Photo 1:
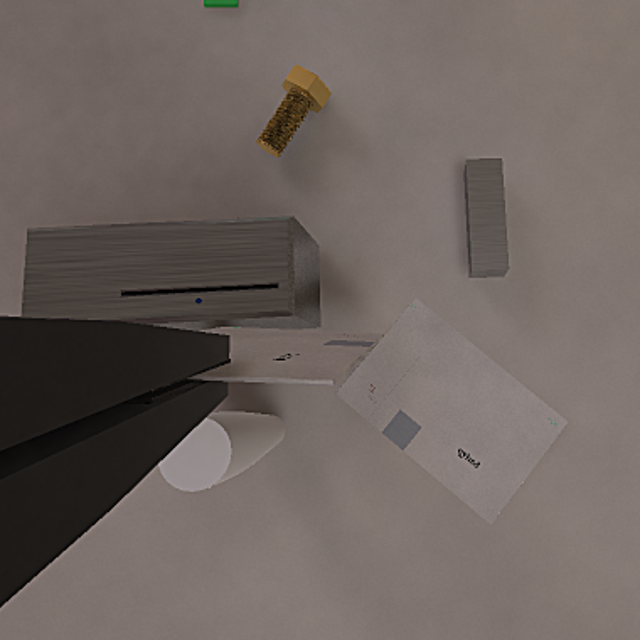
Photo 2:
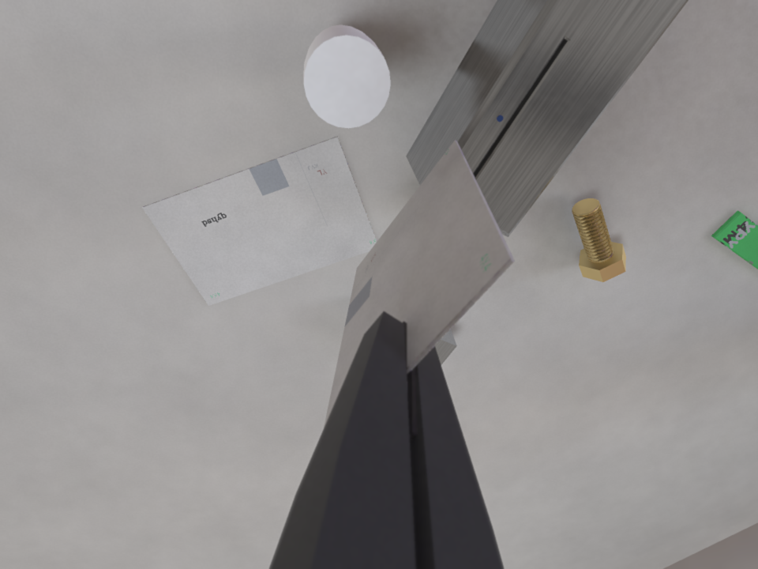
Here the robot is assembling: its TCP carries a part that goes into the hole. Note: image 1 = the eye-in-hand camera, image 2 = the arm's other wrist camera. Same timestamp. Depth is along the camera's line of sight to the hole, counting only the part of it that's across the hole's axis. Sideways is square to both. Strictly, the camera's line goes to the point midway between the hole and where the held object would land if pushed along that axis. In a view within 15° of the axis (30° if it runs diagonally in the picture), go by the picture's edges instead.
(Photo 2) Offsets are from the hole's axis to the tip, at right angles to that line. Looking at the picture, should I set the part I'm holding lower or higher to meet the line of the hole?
higher

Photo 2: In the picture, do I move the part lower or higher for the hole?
Move it higher in the picture.

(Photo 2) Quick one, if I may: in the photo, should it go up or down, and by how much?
Up, 25 mm

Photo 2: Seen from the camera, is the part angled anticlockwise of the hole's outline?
No

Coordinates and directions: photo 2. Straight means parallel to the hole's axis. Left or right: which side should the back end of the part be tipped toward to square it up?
Right

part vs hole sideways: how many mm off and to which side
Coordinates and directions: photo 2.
34 mm, left

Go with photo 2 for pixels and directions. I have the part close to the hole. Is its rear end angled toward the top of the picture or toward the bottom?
Top

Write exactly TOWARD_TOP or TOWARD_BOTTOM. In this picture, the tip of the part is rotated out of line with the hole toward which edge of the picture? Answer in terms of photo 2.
TOWARD_BOTTOM
